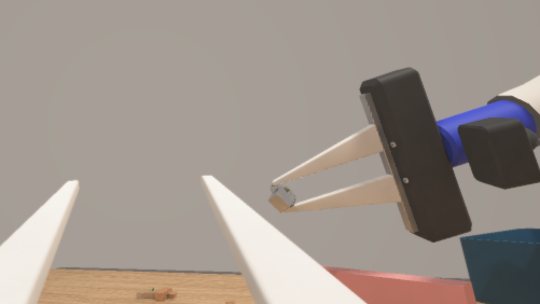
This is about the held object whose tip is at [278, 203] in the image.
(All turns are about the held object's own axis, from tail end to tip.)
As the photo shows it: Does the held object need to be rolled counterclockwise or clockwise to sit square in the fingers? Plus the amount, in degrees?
clockwise, 29°

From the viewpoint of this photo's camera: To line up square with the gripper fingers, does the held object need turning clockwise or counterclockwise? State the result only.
clockwise

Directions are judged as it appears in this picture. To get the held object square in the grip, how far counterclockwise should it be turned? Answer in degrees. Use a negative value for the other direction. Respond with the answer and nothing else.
-29
